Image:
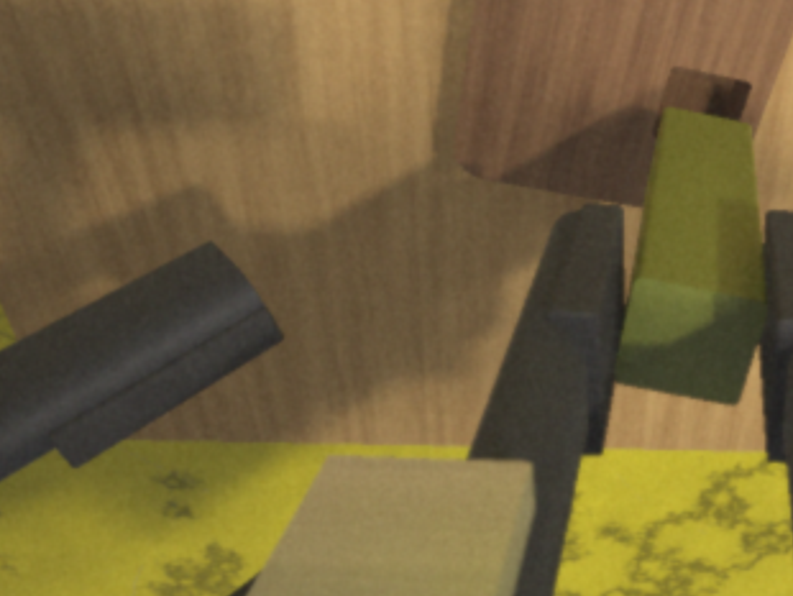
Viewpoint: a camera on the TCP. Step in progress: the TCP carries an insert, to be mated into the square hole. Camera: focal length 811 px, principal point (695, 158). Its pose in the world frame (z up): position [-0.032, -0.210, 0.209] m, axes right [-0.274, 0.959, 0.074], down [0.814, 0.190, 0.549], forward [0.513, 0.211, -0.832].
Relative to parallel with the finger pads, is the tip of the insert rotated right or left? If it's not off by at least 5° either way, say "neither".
neither

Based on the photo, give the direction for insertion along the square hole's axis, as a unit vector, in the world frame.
[0.00, 0.00, -1.00]

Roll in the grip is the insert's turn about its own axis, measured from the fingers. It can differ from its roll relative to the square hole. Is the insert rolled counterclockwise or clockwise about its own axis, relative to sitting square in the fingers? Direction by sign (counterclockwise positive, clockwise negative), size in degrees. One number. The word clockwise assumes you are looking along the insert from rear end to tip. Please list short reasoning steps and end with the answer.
Across its tip, its midline runs from (655, 146) to (742, 164)
Square in the fingers, that would run from (654, 154) to (743, 157)
So it's rolled about 11° clockwise
Answer: -11

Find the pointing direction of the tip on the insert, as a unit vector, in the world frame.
[0.11, 0.14, -0.98]

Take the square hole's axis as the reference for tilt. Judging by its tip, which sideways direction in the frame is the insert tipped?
Right

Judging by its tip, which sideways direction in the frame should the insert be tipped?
Left

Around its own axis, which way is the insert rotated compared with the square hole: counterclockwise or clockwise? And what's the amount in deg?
Counterclockwise, 3°

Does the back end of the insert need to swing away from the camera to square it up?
Yes
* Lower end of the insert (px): (698, 155)
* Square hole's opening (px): (701, 110)
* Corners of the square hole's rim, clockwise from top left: (671, 64), (753, 82), (728, 152), (650, 136)
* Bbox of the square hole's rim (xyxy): [650, 64, 753, 152]
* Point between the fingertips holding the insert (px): (692, 270)
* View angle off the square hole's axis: 30°
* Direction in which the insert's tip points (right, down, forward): [0.03, -0.42, 0.91]
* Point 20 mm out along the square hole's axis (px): (707, 150)
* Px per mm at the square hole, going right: 3.7
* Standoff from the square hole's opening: 23.4 mm
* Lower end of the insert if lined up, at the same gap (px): (709, 158)
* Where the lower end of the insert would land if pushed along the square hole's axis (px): (692, 107)
